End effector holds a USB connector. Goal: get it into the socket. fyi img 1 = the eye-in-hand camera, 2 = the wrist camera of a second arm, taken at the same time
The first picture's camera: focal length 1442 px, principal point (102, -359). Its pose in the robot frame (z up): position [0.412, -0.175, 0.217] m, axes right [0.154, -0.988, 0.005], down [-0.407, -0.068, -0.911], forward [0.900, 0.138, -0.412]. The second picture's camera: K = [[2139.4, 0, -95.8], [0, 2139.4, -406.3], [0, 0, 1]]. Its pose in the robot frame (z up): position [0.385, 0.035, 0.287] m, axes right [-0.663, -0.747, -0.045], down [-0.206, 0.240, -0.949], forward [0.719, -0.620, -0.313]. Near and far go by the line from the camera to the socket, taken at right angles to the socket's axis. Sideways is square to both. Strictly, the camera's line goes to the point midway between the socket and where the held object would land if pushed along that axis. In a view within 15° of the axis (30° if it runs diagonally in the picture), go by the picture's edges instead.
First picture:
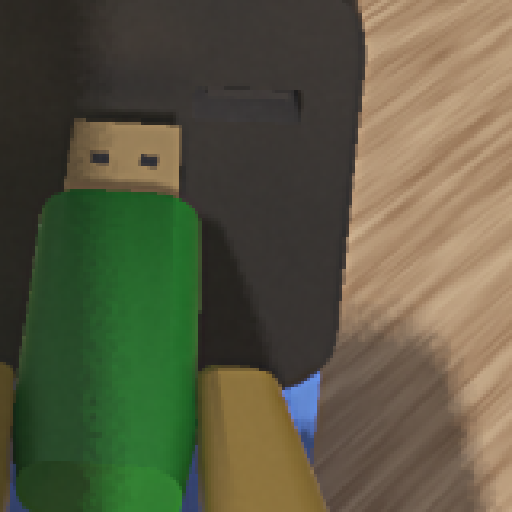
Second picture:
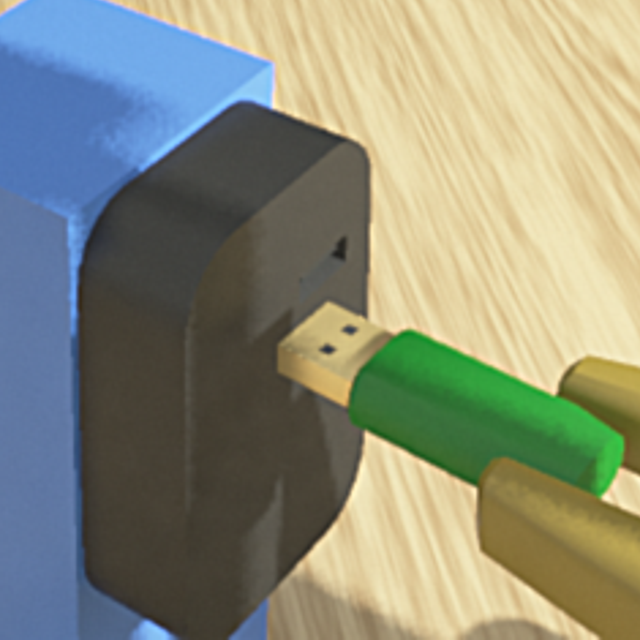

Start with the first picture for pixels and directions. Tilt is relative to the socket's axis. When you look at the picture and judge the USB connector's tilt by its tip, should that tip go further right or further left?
The tip should go further left.
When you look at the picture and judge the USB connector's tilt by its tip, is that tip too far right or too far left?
The tip is too far right.
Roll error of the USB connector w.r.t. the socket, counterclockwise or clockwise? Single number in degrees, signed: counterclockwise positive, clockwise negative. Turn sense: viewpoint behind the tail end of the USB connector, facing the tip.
0
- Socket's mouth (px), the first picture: (247, 105)
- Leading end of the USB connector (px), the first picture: (126, 137)
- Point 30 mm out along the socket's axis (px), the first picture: (263, 326)
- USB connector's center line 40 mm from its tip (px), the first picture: (100, 471)
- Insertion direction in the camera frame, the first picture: [0.04, -0.41, 0.91]
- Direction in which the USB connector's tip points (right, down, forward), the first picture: [0.07, -0.41, 0.91]
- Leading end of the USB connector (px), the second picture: (302, 336)
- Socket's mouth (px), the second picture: (323, 268)
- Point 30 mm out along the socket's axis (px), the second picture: (522, 356)
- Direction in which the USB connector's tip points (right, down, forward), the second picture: [-0.72, -0.19, 0.67]
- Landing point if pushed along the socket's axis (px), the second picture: (269, 321)
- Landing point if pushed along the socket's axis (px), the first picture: (128, 105)
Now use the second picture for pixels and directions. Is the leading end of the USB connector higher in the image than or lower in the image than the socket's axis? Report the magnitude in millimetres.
Lower, 9 mm
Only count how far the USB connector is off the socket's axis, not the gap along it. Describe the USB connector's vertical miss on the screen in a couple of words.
Too far down
